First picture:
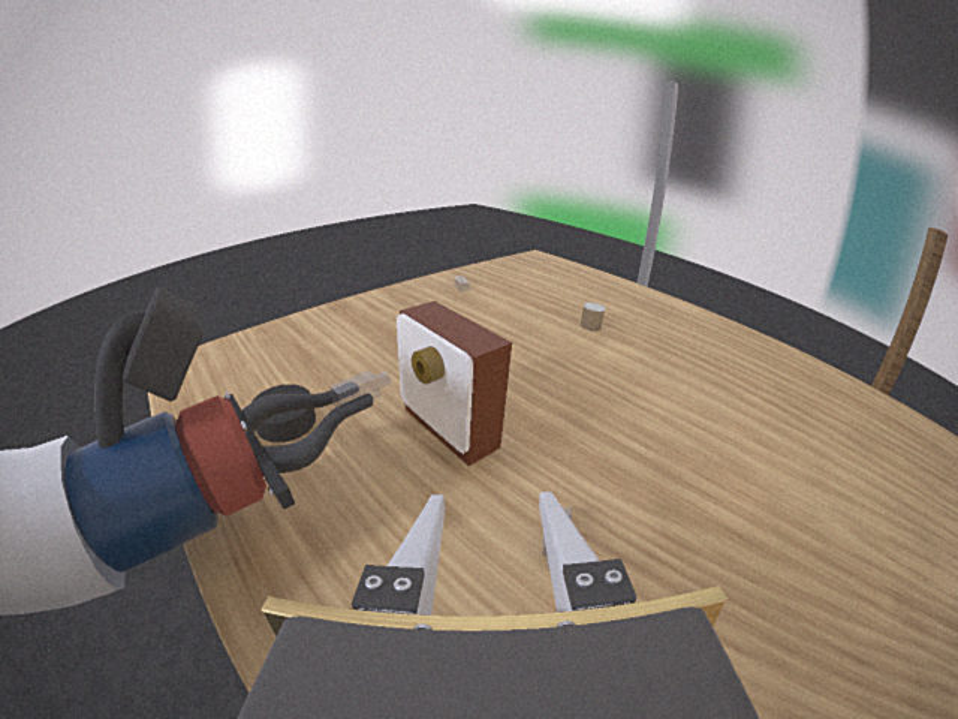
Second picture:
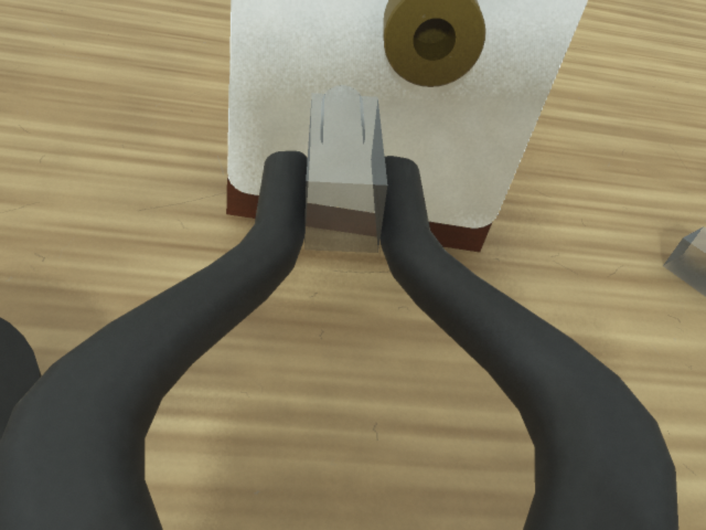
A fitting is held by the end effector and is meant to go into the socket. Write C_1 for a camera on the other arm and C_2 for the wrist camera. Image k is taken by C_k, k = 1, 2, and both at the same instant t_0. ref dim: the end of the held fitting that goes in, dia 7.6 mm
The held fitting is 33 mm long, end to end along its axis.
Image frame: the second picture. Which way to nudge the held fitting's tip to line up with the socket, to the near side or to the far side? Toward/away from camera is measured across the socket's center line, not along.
near side

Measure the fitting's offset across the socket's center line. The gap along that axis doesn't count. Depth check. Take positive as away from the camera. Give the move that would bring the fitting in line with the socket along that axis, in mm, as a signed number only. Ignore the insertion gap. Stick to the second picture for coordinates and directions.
-6

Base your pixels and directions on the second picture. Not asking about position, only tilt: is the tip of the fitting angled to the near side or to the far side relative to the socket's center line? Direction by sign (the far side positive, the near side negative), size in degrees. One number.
-1

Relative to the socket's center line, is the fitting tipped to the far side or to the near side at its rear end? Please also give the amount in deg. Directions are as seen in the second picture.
far side, 1 deg
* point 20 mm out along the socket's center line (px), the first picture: (388, 380)
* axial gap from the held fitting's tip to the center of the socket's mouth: 0.012 m
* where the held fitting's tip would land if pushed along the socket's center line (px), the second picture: (345, 74)

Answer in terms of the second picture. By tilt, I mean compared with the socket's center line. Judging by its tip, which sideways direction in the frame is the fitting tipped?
Left
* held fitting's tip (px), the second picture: (342, 103)
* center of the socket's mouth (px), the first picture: (420, 367)
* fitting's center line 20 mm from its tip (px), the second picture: (343, 165)
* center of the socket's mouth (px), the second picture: (434, 39)
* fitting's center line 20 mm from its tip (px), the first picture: (357, 390)
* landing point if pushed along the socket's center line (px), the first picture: (405, 370)
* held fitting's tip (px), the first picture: (387, 377)

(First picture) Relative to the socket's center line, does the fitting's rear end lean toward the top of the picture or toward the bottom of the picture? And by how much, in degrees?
down, 2 deg
